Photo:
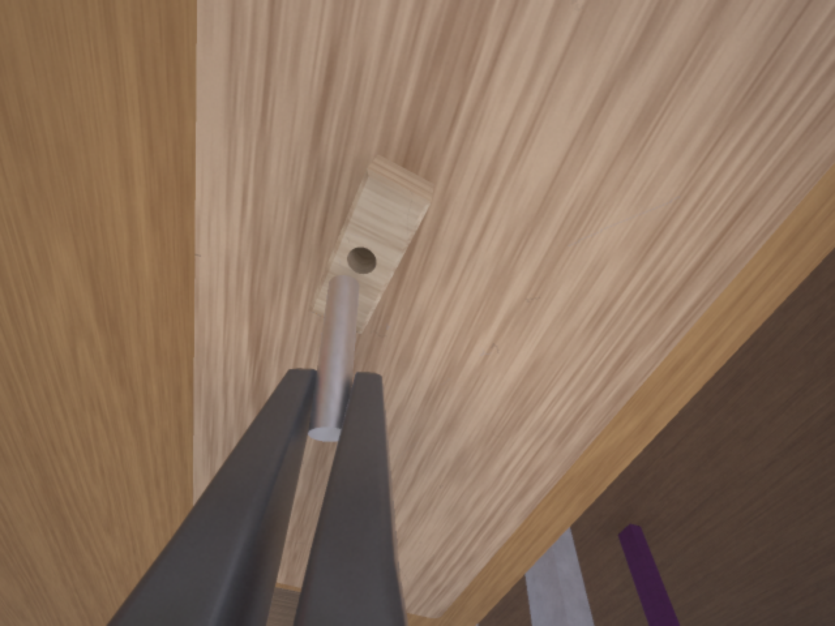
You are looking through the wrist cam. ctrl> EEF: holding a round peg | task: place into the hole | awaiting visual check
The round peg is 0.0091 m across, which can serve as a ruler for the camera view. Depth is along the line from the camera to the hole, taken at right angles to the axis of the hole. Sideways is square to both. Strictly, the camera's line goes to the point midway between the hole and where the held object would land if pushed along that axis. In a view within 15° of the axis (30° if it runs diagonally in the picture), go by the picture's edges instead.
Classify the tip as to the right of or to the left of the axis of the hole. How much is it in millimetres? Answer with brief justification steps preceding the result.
Tip at (344, 285), hole at (361, 260)
Gap along the axis ≈ 16.2 mm
Pushed straight in, it lands at (355, 262)
Its miss has a component of 5.2 px left
Scale that way ≈ 3.06 px/mm
Offset = 5.2 / 3.06 = 1.7 mm
Answer: 1.7 mm left

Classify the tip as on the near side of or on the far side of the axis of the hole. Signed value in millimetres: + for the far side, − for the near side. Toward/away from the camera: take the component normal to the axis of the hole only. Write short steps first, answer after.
Tip at (344, 285), hole at (361, 260)
Gap along the axis ≈ 16.2 mm
Pushed straight in, it lands at (355, 262)
Its miss has a component of 4.2 px to the far side
Scale that way ≈ 2.65 px/mm
Offset = 4.2 / 2.65 = 1.6 mm
Answer: 1.6

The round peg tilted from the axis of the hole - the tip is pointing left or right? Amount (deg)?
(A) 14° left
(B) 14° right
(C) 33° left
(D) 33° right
A

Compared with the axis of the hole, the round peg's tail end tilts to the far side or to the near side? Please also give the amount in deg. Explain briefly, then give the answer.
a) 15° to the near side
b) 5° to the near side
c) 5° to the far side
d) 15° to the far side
Tip at (344, 285)
30 mm back along its center line: (334, 374)
If it were straight, that would be at (314, 346)
The difference has a component of 23.6 px to the far side
At about 3.07 px/mm, that's 23.6 / 3.07 = 7.7 mm
Its tail end leans asin(7.7 / 30) = 15° that way, so its tip points to the near side
Answer: d

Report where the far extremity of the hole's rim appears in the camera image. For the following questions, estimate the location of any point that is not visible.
(356, 272)

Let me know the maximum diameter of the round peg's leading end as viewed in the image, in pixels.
31

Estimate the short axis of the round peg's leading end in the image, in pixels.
20

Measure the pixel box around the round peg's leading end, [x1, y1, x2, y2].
[328, 275, 359, 295]

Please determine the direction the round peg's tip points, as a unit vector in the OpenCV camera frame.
[-0.03, -0.79, 0.61]

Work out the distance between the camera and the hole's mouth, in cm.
13.5 cm

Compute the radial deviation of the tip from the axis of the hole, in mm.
2.3
